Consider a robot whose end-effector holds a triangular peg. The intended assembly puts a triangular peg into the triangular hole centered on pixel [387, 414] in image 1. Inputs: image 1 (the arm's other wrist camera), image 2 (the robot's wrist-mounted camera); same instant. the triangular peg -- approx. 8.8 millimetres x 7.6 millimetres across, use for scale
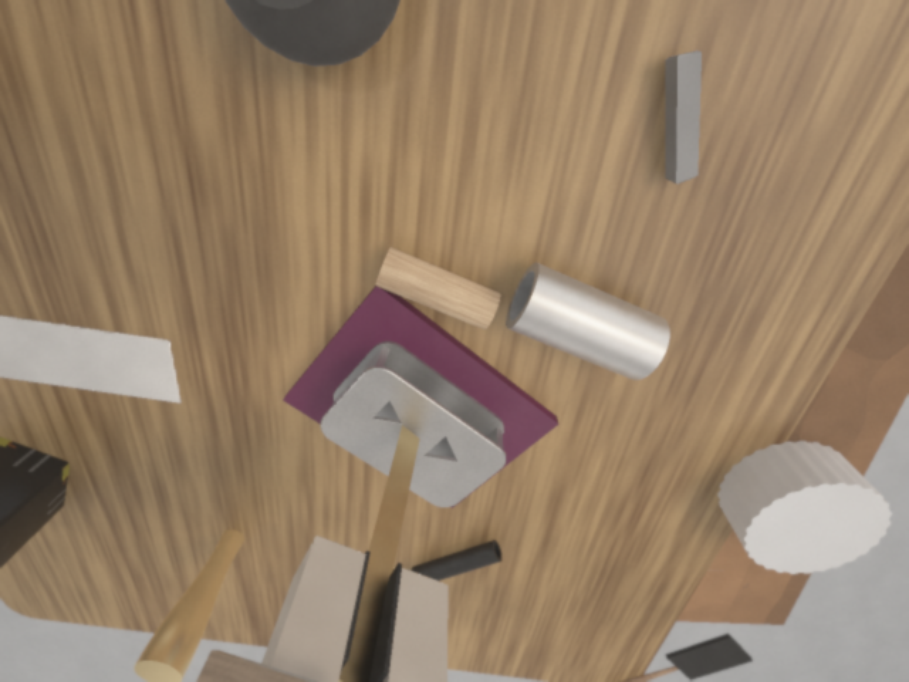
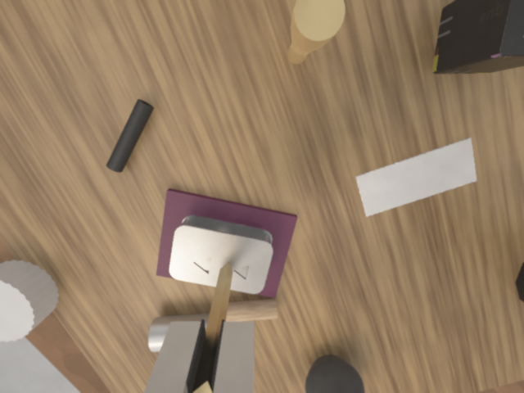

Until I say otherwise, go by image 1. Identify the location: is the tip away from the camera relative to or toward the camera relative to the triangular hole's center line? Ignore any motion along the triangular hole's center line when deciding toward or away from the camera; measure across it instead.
Away

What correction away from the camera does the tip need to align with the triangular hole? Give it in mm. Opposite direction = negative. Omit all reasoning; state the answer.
-6.6

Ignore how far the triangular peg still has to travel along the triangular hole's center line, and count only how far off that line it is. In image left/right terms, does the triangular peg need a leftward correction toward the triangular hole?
Yes

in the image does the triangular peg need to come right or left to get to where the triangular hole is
left

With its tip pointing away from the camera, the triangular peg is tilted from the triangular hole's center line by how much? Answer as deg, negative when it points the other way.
1

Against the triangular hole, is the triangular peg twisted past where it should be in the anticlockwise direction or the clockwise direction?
anticlockwise

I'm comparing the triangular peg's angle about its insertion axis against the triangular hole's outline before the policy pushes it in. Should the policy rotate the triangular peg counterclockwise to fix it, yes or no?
No.

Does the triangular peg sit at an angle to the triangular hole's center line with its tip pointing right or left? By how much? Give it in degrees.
1° right
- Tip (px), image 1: (406, 435)
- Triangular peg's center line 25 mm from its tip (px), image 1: (394, 486)
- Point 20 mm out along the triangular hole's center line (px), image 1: (376, 452)
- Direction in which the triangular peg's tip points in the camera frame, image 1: [0.07, -0.46, 0.88]
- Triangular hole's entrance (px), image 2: (242, 272)
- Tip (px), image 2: (227, 267)
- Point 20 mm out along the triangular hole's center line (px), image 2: (240, 290)
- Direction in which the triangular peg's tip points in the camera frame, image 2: [-0.02, -0.28, 0.96]
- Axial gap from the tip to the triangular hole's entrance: 1.3 mm
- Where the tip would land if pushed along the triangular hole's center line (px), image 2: (227, 266)
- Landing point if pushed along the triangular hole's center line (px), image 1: (407, 433)

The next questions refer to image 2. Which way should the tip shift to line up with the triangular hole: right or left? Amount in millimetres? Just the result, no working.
10.5 mm right

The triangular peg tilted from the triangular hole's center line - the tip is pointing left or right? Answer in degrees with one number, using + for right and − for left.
-1
